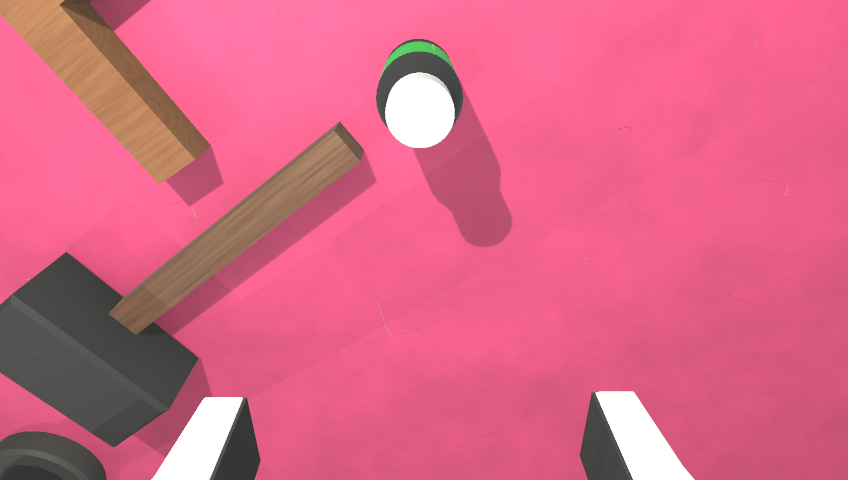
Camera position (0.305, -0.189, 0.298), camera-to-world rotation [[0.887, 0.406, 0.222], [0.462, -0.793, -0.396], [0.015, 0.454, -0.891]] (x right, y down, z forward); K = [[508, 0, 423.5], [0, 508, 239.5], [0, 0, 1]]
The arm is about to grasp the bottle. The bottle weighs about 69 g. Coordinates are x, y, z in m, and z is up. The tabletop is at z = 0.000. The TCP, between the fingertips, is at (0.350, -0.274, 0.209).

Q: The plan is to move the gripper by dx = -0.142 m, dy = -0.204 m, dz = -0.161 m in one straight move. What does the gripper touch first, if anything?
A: The mallet
